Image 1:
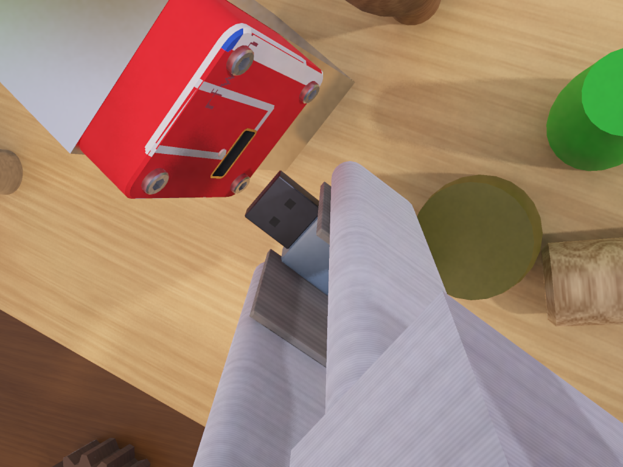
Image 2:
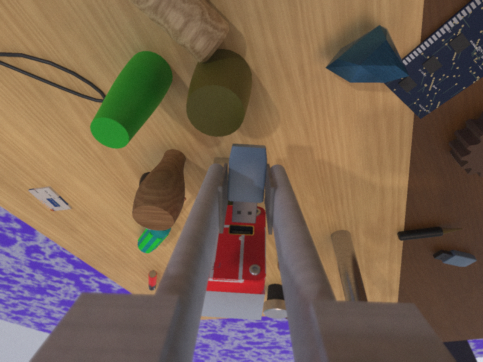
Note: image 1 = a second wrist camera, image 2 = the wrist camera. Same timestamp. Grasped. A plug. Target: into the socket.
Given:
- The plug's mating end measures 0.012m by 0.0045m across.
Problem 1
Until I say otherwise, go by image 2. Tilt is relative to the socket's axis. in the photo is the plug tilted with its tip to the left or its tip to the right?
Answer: left
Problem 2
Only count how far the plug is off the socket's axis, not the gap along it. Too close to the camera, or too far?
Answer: Too close.
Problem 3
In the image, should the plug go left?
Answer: Yes
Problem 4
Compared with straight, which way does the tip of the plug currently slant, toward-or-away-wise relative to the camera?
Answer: Toward the camera
